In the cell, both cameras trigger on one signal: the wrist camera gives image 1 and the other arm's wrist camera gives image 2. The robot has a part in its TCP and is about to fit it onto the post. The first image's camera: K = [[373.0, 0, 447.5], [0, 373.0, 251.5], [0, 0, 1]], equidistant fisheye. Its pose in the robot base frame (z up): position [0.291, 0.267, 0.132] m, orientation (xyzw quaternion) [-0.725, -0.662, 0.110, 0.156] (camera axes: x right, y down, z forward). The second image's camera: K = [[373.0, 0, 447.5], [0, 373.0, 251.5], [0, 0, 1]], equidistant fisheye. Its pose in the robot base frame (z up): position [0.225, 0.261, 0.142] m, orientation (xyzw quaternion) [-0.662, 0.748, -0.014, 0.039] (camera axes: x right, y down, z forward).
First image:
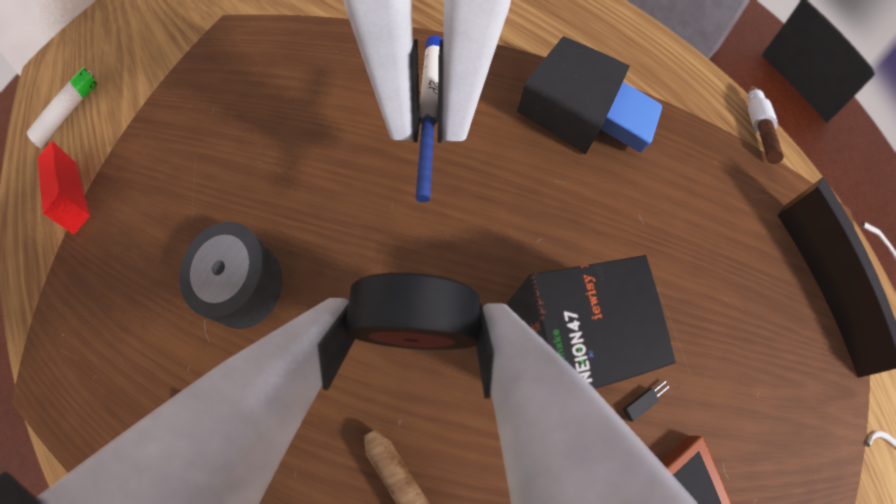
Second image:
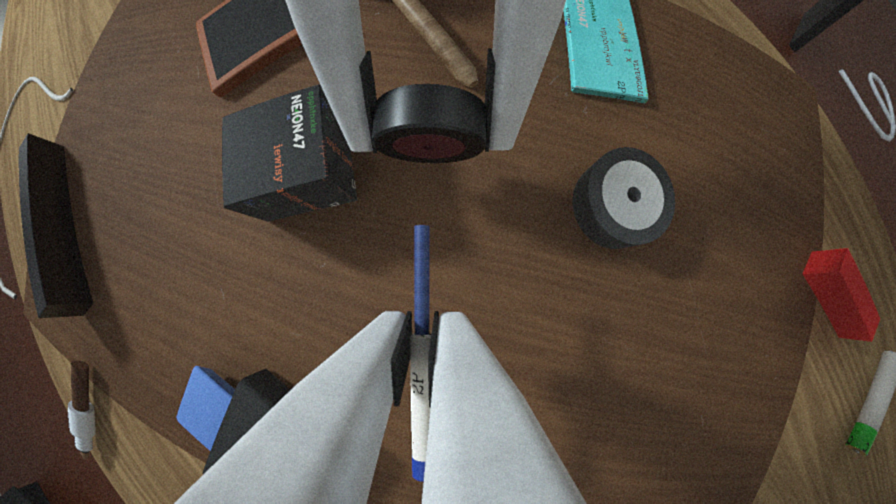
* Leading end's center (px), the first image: (415, 293)
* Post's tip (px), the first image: (422, 198)
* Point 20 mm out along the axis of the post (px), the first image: (418, 268)
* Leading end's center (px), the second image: (428, 147)
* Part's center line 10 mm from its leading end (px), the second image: (430, 117)
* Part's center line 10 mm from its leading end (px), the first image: (412, 330)
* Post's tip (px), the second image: (422, 226)
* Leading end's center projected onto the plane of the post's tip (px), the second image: (427, 229)
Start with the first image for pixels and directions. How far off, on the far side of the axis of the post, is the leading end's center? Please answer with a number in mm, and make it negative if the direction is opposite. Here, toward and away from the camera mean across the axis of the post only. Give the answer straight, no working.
+7
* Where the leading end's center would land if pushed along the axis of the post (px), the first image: (420, 211)
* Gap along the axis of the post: 24 mm
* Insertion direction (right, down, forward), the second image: [0.00, 1.00, -0.06]
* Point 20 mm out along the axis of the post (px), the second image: (423, 154)
